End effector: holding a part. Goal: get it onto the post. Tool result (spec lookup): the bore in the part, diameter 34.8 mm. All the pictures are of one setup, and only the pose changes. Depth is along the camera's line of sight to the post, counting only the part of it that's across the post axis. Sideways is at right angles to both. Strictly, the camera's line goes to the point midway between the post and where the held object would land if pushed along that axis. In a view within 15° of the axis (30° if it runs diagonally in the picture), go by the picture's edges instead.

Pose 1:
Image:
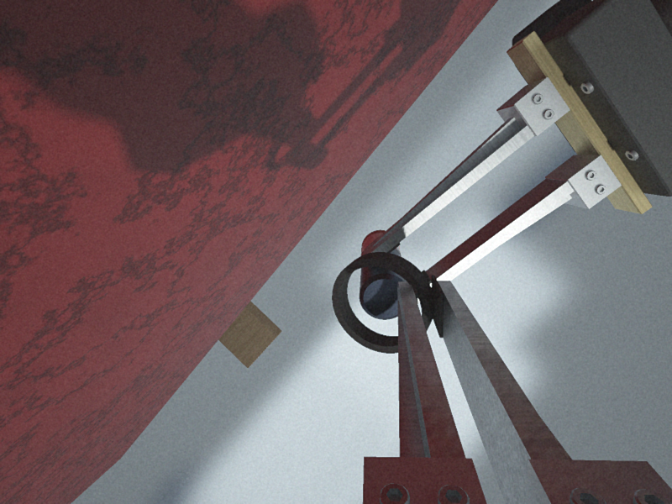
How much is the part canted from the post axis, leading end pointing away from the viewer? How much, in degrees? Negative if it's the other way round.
-0.3
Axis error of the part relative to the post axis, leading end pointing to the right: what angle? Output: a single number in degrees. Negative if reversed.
+21.6
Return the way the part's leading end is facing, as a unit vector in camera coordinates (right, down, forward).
[0.44, -0.31, 0.84]

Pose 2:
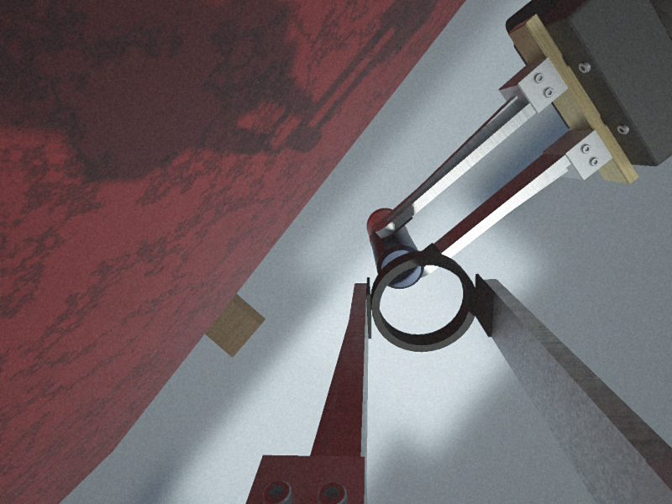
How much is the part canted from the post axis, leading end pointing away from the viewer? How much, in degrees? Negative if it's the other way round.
0.0
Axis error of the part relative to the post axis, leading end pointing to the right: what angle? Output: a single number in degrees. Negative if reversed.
0.0
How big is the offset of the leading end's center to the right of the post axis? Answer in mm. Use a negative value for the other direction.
+3.1
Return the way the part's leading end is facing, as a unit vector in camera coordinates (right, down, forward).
[0.02, -0.33, 0.94]

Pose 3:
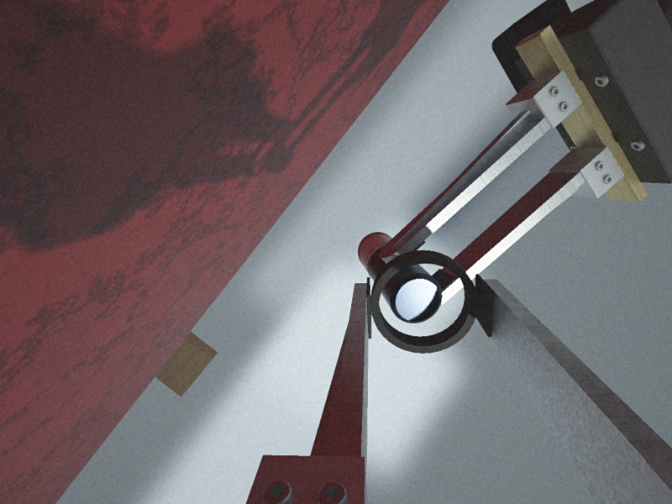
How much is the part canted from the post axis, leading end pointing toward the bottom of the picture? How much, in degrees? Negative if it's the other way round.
0.0
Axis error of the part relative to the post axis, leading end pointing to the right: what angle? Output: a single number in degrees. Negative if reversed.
+11.4
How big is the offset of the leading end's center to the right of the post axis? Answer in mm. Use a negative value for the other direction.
-0.2
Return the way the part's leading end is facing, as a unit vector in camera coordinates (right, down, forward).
[0.09, -0.26, 0.96]

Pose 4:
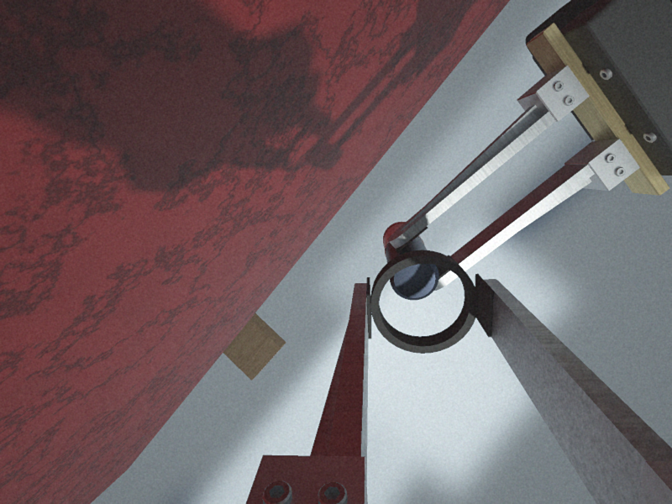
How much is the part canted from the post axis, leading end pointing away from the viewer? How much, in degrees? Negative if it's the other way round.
0.0
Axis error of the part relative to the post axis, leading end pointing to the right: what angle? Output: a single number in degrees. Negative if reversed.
0.0
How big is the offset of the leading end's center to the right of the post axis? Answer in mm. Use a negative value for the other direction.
0.0
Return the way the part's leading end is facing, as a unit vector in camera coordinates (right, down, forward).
[0.09, -0.26, 0.96]

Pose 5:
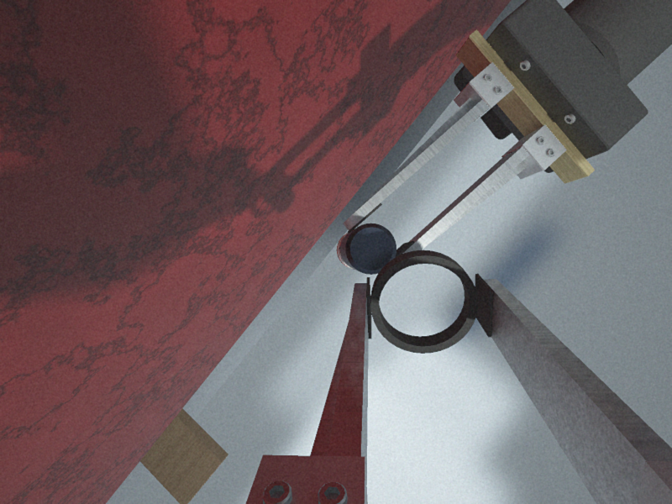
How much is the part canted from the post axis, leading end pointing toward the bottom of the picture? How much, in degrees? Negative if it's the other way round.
-15.3
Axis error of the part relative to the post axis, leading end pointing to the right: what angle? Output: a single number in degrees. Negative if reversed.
+7.3
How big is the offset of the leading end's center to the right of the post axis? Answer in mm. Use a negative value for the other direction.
+18.4
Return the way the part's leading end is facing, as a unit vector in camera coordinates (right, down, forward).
[0.09, -0.26, 0.96]

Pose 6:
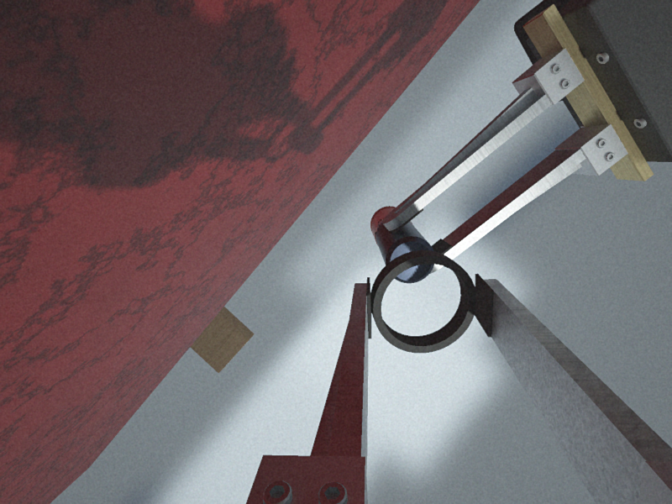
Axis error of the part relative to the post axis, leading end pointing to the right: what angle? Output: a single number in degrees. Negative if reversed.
-4.1
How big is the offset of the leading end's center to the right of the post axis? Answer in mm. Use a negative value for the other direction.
-4.5
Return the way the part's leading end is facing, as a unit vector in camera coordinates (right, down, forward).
[-0.07, -0.27, 0.96]
